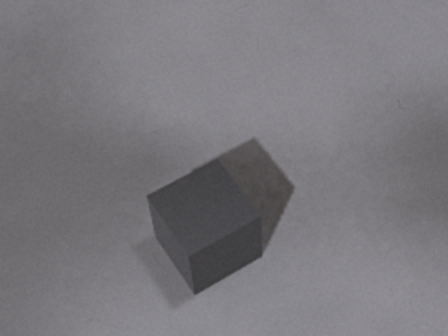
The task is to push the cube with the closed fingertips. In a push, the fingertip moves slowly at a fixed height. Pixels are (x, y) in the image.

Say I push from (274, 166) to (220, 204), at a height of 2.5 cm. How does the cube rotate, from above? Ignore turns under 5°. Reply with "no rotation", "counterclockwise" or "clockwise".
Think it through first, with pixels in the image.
In the image, it goes mostly left.
The center of mass is at (206, 227). Projected to the push's height, it's at (204, 213).
The push's line passes through the center of mass.
Pushing left, through the center of mass, slides it with almost no turn.
Answer: no rotation
